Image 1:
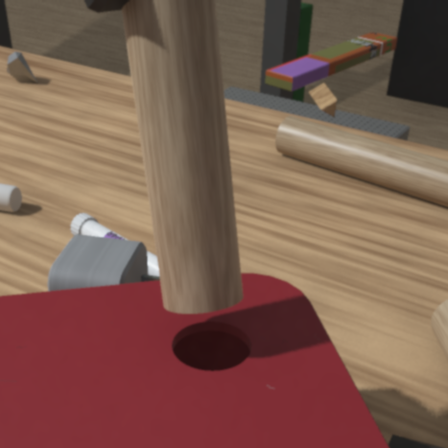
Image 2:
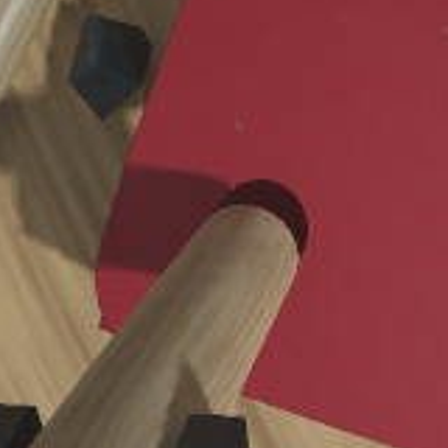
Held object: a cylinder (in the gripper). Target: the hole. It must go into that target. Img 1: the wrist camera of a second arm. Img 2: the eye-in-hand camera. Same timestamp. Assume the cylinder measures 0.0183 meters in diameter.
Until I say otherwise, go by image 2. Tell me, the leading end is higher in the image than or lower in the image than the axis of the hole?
lower
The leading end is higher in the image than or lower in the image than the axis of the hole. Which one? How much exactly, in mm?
4.2 mm lower
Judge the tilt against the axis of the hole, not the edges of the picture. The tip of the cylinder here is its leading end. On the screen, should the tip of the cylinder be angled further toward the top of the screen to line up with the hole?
No
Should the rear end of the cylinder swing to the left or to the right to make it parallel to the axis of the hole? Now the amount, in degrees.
3° right
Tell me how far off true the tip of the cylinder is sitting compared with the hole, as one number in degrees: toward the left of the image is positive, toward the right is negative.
-3°
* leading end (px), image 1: [203, 300]
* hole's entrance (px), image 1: [211, 345]
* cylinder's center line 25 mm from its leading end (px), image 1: [190, 189]
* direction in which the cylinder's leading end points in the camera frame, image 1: [0.12, 0.91, 0.39]
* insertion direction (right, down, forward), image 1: [0.00, 0.76, 0.65]
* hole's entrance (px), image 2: [257, 230]
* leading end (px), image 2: [246, 255]
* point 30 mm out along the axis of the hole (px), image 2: [219, 232]
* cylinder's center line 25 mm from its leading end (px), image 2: [207, 316]
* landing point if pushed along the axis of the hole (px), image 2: [257, 253]
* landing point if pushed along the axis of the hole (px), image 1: [202, 335]
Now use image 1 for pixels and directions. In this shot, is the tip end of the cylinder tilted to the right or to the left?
It's tilted to the right.
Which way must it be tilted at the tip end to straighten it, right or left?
left
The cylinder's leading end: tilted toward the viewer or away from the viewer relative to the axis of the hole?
toward
